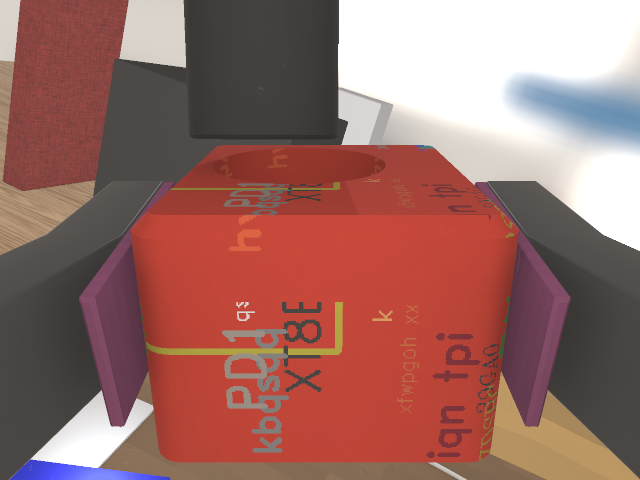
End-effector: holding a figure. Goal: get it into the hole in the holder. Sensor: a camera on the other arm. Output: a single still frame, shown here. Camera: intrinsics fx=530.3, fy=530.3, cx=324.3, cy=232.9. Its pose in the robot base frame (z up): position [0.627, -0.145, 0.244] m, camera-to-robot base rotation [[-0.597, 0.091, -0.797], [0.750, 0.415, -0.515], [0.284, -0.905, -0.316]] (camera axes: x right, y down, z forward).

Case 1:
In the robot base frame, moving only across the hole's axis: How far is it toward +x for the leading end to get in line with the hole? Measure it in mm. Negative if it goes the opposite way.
-4.4
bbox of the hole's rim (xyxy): [212, 147, 385, 184]

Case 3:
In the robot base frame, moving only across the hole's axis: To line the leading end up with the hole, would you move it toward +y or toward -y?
+y

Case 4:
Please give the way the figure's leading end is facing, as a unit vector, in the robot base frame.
[-0.04, 0.32, -0.95]
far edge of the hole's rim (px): (297, 147)

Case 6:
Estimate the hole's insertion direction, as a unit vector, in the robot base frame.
[-0.18, 0.22, -0.96]
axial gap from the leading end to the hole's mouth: 4.5 mm
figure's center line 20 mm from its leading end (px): (262, 16)
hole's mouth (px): (299, 163)
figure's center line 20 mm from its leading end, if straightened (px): (259, 12)

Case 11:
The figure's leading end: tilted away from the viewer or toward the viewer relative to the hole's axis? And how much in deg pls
toward, 10°
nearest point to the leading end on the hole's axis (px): (299, 137)
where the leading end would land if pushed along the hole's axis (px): (265, 164)
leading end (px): (264, 138)
